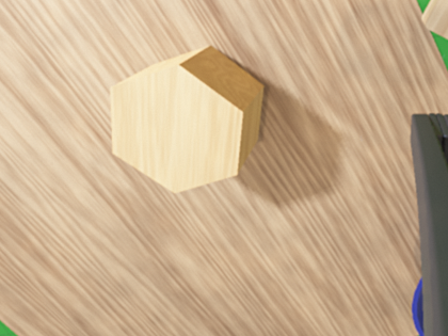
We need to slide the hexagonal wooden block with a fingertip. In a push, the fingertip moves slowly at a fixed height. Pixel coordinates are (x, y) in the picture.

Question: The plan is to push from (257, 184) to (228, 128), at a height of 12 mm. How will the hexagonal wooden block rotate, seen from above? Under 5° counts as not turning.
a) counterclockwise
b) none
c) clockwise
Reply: a
